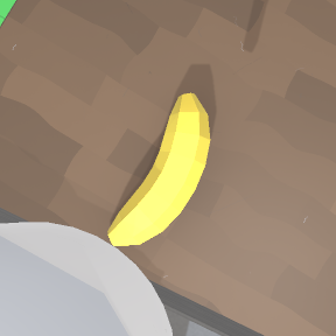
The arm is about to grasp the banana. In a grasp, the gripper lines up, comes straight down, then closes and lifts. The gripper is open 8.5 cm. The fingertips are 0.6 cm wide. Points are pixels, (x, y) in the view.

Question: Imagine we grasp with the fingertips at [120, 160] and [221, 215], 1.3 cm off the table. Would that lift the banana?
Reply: Yes
